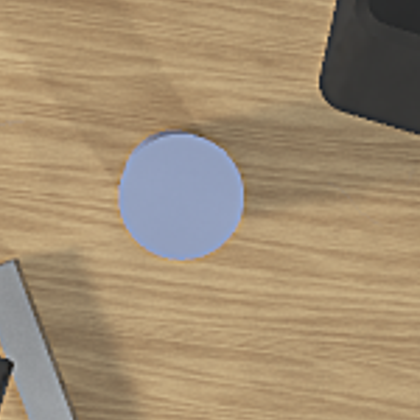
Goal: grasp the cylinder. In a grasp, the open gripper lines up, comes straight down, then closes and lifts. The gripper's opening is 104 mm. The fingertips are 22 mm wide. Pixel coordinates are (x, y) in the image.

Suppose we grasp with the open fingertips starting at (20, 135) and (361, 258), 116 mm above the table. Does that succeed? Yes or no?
No
